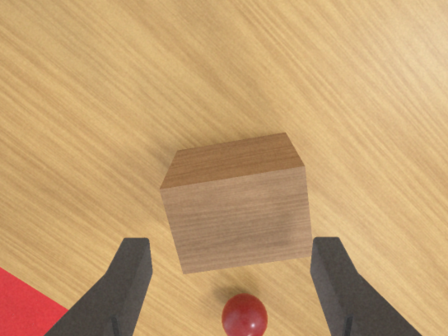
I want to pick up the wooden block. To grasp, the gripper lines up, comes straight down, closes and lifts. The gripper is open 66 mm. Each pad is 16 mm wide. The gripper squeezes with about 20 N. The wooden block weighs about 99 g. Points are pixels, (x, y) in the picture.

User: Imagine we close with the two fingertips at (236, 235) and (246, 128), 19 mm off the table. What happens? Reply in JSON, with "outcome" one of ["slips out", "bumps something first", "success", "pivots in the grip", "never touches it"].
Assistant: {"outcome": "success"}
